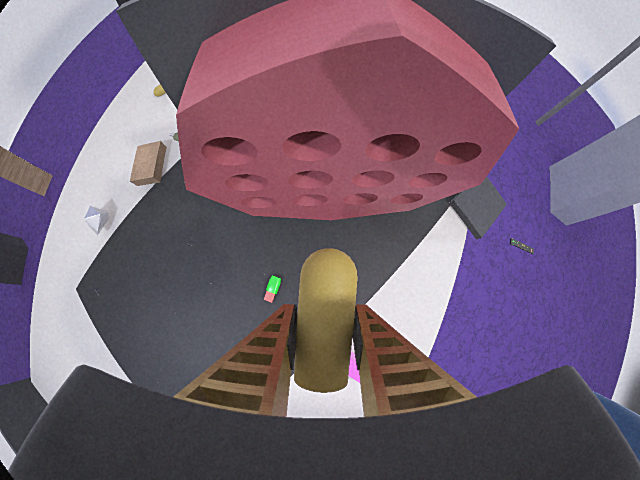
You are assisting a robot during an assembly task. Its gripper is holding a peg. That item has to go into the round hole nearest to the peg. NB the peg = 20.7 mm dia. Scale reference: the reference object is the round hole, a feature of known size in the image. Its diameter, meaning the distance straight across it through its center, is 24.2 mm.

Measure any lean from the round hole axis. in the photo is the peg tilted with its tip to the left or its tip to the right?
right
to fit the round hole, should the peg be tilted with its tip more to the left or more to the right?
left
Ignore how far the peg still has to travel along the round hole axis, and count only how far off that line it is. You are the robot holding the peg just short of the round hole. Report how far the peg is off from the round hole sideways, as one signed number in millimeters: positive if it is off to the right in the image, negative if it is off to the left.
+5.3 mm
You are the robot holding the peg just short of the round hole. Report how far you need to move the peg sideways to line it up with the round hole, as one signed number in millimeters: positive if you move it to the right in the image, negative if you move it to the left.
-5.3 mm
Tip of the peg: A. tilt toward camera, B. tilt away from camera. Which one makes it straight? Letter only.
B
